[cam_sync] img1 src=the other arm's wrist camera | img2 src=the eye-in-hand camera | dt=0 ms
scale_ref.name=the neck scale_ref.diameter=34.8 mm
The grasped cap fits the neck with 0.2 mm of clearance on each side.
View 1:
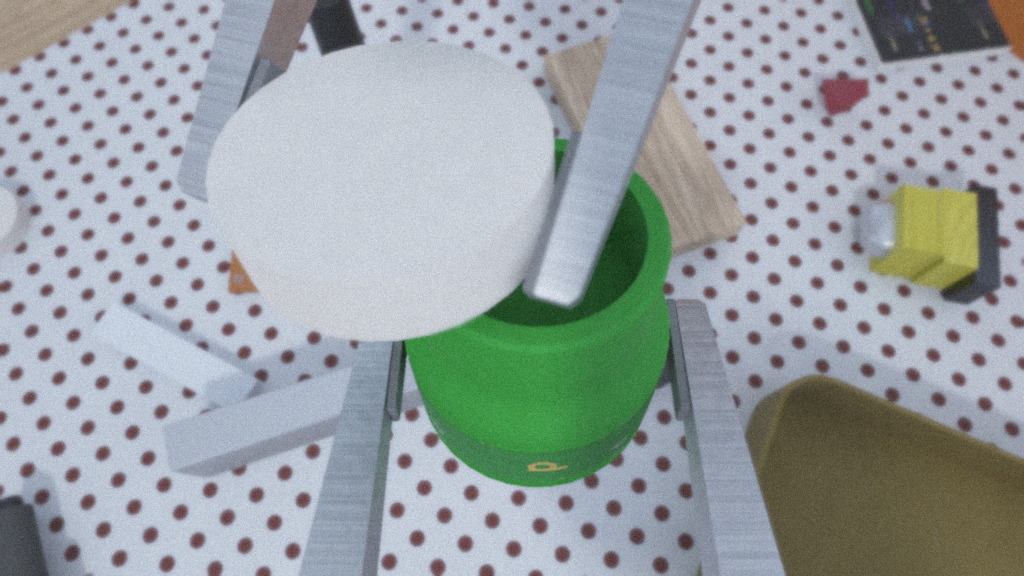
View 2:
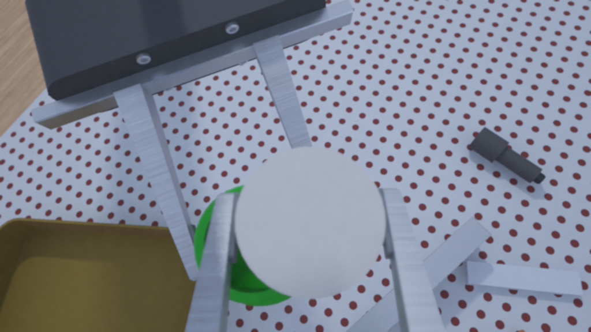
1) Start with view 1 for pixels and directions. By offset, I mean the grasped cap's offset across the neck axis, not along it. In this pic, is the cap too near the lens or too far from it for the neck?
Too far
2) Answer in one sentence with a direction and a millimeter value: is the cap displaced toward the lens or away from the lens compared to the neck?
It is displaced 2.7 mm away from the lens.
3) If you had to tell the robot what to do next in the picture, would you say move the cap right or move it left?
I'd say move it right.
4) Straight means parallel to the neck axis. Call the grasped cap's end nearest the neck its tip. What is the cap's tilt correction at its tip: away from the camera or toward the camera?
The tip needs 4° away from the camera.
